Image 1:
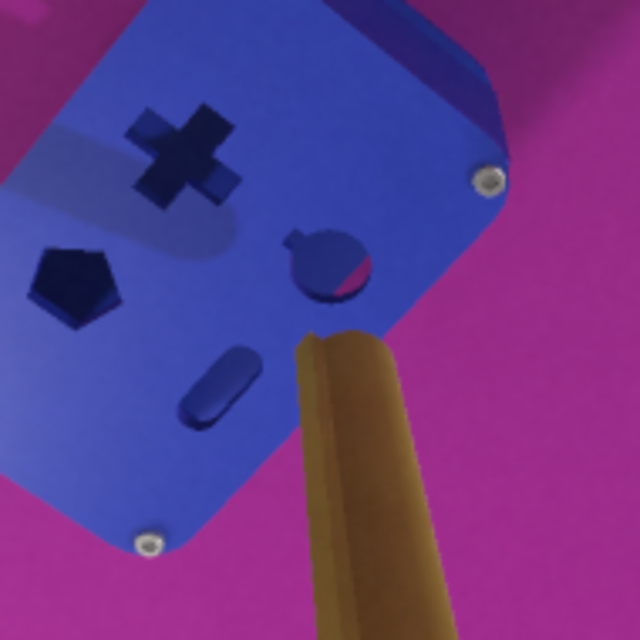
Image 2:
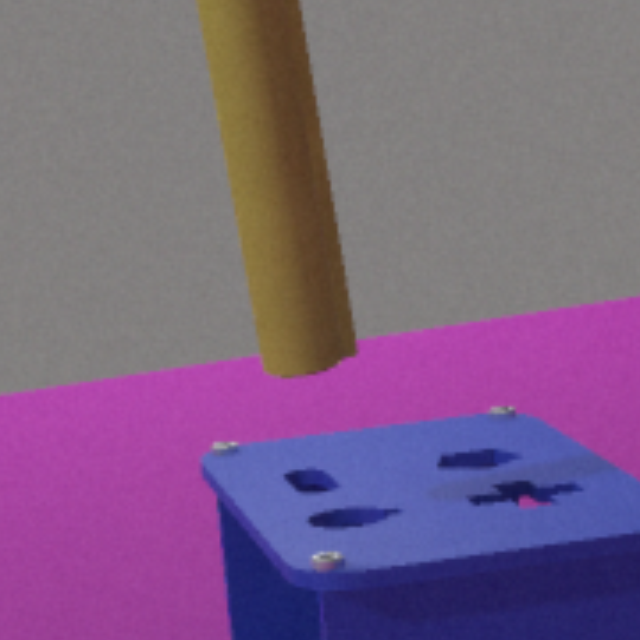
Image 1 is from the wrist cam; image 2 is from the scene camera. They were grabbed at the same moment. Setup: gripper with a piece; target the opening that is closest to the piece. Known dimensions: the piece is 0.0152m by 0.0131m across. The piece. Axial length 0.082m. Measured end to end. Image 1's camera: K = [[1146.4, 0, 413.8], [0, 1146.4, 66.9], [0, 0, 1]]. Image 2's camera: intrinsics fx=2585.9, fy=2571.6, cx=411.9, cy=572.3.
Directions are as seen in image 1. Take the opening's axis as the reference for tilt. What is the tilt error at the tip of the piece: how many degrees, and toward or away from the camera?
2° away from the camera
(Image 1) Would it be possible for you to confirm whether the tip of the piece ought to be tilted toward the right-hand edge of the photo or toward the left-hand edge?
It ought to be tilted toward the right-hand edge.
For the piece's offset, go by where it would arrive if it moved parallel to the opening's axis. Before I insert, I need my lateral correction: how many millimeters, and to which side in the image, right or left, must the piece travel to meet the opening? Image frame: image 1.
4.7 mm, left
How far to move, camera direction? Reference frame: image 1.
2.1 mm toward the camera.
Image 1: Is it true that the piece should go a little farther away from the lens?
No
